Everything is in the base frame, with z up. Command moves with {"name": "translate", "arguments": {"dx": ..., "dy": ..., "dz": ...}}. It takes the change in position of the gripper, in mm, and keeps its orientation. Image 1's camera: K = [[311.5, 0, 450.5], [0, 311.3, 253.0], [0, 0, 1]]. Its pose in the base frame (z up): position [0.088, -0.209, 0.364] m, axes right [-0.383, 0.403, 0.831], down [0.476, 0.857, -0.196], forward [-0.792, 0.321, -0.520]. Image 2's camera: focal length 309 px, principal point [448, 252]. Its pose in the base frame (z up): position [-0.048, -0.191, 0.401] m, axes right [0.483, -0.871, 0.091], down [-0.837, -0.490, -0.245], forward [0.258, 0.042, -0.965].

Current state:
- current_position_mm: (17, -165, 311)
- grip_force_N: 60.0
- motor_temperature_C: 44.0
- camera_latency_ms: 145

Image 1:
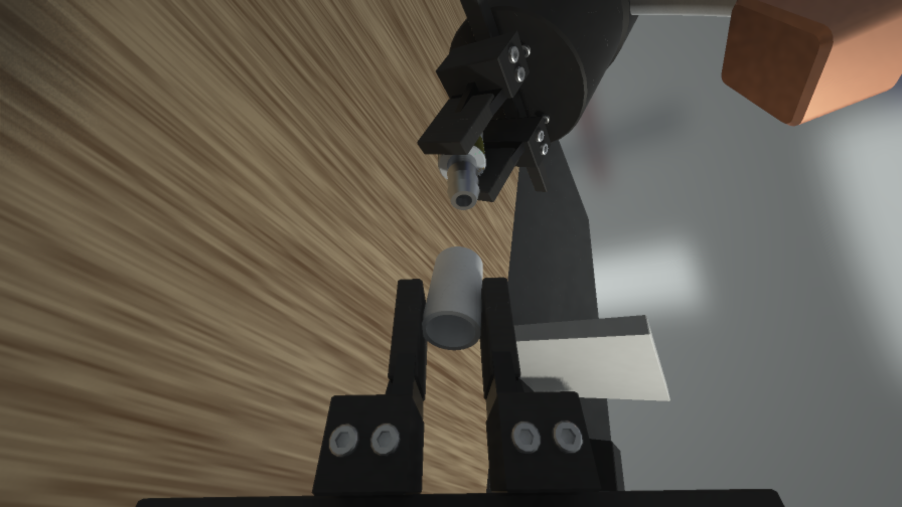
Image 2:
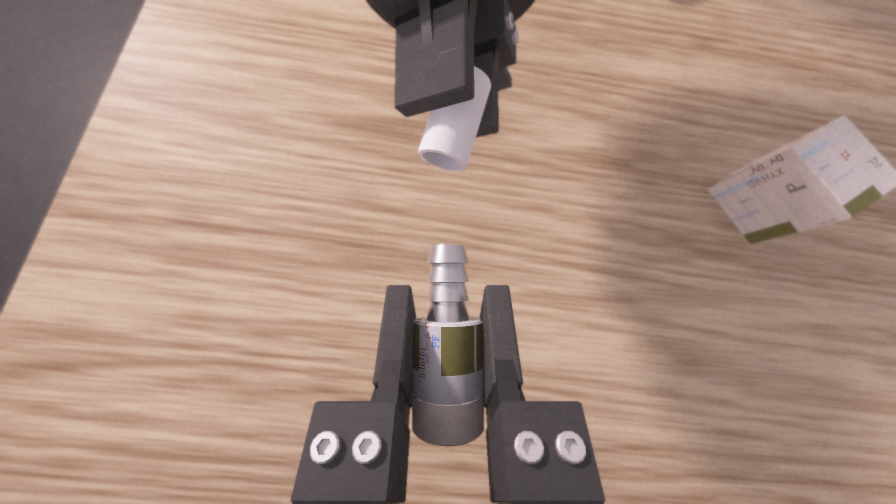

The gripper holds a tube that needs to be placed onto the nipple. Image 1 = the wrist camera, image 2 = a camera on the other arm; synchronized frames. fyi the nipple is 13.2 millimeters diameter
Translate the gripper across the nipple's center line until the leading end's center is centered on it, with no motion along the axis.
{"name": "translate", "arguments": {"dx": 0, "dy": -2, "dz": 4}}
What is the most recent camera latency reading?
145 ms
